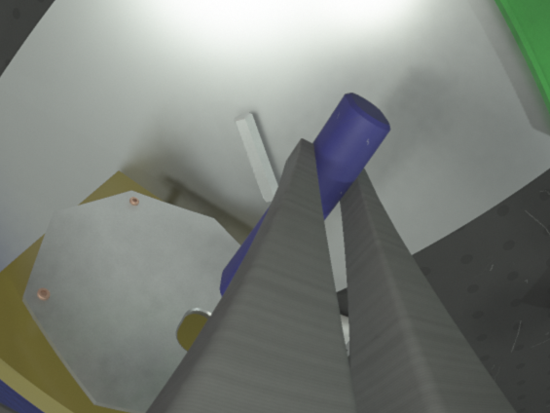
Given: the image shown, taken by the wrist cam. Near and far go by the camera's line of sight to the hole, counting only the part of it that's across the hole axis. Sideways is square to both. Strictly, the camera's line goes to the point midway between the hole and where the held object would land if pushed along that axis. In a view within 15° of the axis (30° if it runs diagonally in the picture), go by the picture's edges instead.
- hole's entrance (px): (198, 330)
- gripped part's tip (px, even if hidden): (236, 289)
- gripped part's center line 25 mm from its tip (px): (273, 243)
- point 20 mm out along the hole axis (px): (218, 307)
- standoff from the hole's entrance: 34 mm
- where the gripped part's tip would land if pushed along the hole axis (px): (200, 332)
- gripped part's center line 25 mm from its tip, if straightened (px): (271, 247)
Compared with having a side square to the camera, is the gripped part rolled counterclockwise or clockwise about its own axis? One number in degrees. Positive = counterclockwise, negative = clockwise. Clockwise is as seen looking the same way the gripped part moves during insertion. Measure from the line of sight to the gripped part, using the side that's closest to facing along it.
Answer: 22
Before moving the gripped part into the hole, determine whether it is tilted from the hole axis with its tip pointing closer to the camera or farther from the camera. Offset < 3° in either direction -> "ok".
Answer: closer
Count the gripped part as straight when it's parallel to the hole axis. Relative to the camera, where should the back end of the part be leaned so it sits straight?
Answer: Toward the camera
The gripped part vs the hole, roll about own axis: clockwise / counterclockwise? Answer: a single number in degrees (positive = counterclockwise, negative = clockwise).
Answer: 11
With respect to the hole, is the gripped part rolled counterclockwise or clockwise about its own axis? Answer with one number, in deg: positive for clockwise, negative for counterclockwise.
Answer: -11
